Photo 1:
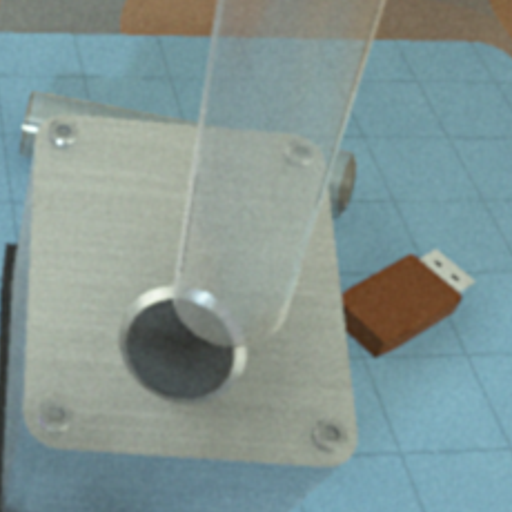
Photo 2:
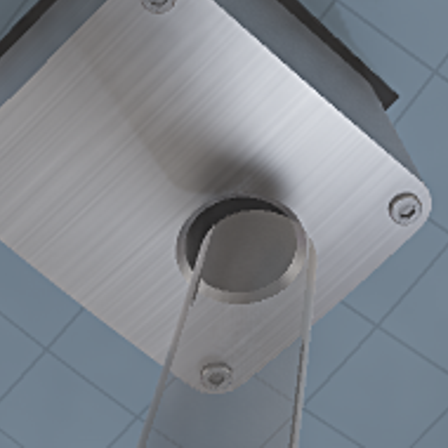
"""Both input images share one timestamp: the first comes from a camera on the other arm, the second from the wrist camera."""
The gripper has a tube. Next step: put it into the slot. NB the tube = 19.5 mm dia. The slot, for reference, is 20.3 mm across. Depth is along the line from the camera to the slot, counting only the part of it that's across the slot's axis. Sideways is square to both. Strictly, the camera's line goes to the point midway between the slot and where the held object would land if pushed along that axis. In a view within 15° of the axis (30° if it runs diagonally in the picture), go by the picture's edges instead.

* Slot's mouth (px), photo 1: (182, 343)
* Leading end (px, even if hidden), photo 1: (229, 301)
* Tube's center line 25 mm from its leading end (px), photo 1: (250, 210)
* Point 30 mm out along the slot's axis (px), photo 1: (224, 264)
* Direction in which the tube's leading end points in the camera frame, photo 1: [0.02, 0.58, 0.81]
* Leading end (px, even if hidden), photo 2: (258, 257)
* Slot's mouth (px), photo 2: (241, 250)
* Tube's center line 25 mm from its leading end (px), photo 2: (242, 336)
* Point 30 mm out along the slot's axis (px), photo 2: (253, 337)
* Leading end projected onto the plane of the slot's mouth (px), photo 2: (252, 223)
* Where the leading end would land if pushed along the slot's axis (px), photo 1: (210, 334)

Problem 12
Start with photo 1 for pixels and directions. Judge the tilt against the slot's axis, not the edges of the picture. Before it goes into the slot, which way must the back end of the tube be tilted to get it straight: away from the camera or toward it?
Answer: The back end must be tilted 3° toward the camera.

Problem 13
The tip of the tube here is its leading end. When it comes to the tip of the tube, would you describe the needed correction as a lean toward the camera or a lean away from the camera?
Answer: Away

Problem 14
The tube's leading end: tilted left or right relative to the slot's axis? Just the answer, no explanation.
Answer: Right

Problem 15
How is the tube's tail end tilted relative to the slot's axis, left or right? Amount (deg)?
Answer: 9 degrees left

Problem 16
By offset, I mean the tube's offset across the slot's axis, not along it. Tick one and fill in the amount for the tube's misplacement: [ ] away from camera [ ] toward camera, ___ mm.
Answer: Away from camera, 5 mm

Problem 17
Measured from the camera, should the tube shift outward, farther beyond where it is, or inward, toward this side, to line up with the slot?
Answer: Inward

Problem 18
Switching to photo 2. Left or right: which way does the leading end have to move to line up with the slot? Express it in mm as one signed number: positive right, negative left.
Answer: -3

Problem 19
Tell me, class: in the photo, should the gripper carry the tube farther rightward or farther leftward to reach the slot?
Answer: It should carry it farther leftward.
